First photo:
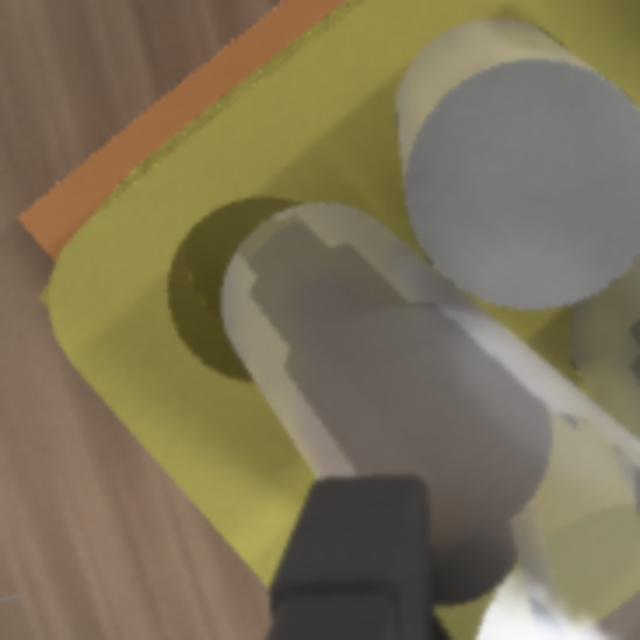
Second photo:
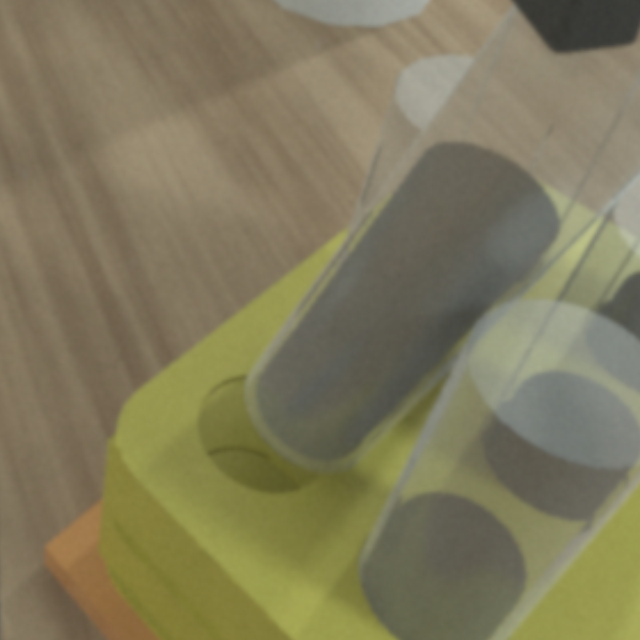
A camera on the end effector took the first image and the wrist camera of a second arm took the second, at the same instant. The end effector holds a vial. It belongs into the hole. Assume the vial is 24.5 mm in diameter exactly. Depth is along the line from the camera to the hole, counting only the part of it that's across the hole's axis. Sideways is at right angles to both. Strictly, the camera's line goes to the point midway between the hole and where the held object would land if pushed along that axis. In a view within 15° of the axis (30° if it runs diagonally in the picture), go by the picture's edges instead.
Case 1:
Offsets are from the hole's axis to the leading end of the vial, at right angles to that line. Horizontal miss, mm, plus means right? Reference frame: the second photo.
6.0 mm

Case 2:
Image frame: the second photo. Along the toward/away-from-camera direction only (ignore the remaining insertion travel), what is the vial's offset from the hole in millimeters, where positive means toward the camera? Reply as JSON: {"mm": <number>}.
{"mm": -3.6}

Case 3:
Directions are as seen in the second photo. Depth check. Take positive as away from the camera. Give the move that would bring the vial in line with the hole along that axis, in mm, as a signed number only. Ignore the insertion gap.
-3.6

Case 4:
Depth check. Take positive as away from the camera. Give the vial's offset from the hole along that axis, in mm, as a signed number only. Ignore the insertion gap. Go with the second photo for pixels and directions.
+3.6

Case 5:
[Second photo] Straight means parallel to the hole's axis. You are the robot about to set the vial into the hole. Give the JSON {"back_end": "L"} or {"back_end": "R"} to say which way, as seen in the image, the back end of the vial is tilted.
{"back_end": "R"}
